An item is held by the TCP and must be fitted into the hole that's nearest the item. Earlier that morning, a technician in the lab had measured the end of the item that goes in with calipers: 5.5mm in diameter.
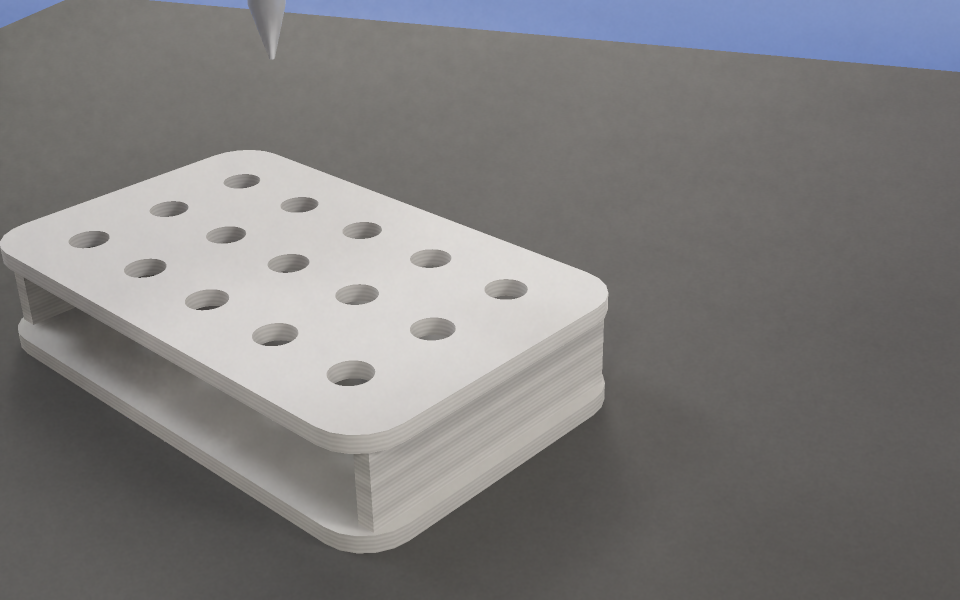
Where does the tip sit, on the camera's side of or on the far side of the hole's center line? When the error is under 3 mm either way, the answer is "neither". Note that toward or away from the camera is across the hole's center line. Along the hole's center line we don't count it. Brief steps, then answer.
Tip at (272, 58), hole at (288, 263)
Gap along the axis ≈ 33.3 mm
Pushed straight in, it lands at (291, 260)
Its miss has a component of 2.1 px away from the camera
Scale that way ≈ 2.8 px/mm
Offset = 2.1 / 2.8 = 0.8 mm
Answer: neither

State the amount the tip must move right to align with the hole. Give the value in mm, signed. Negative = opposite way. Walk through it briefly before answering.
Tip at (272, 58), hole at (288, 263)
Gap along the axis ≈ 33.3 mm
Pushed straight in, it lands at (291, 260)
Its miss has a component of 2.7 px right
Scale that way ≈ 6.36 px/mm
Offset = 2.7 / 6.36 = 0.4 mm
Answer: -0.4

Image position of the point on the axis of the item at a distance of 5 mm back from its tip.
(268, 25)

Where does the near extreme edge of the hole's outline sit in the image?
(289, 272)

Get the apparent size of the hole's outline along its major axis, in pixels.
42 px

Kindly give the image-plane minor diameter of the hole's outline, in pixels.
19 px

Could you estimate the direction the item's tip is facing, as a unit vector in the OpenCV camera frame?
[0.02, 0.88, 0.47]

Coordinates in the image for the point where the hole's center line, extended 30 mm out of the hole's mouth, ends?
(271, 81)

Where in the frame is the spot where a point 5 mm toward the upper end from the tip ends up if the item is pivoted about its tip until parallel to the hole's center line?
(268, 25)

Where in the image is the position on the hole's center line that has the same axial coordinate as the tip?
(269, 60)

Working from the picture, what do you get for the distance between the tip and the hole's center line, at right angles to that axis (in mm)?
0.9 mm
